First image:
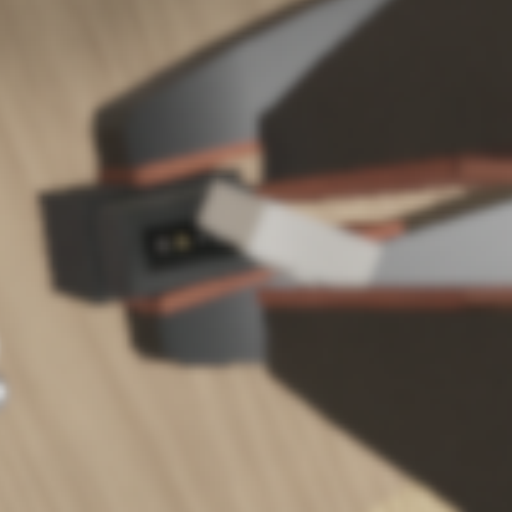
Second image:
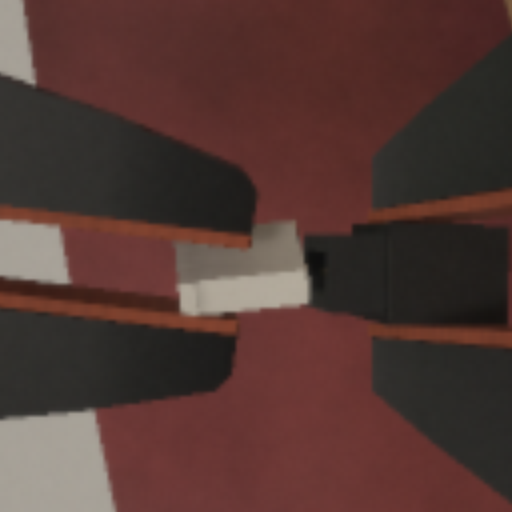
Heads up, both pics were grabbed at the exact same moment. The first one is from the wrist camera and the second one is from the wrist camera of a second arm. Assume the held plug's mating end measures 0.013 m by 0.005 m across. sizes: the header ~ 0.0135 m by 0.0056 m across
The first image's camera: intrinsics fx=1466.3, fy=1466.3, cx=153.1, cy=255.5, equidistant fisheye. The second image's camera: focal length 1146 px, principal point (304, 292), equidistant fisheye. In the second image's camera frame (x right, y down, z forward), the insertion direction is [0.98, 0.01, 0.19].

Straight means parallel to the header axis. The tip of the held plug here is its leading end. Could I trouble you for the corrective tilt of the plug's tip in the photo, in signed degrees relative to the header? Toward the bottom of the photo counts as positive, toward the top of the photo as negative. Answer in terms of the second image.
+7°

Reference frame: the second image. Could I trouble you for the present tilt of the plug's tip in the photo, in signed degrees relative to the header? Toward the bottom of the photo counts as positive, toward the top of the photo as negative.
-7°

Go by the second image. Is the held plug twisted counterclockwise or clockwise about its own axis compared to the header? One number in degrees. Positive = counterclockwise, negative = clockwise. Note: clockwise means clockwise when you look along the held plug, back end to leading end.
-29

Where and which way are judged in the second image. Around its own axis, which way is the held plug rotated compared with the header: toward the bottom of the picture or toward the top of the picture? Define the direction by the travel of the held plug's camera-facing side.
down

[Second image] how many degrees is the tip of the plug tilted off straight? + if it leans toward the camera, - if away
+5°

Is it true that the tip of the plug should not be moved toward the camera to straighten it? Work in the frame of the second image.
Yes

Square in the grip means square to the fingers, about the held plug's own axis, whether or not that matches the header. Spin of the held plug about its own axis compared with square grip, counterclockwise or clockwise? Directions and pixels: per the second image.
clockwise

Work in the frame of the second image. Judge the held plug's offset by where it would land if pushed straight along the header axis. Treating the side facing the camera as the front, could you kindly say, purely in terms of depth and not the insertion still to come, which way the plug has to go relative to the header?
Toward the back
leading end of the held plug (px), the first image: (254, 220)
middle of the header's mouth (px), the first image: (197, 241)
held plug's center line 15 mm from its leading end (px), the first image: (311, 247)
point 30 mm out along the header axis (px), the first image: (329, 263)
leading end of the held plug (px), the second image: (302, 261)
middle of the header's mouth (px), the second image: (314, 271)
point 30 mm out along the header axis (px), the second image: (91, 269)
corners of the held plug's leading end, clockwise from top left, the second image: (295, 220), (309, 269), (310, 303), (296, 253)
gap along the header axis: 2.9 mm
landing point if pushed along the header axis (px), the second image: (324, 261)
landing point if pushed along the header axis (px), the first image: (243, 218)

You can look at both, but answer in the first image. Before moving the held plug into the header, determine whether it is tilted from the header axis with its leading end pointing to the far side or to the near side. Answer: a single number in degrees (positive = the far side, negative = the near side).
3

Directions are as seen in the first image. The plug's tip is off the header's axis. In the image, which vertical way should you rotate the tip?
Down

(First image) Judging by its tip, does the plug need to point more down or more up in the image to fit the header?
down
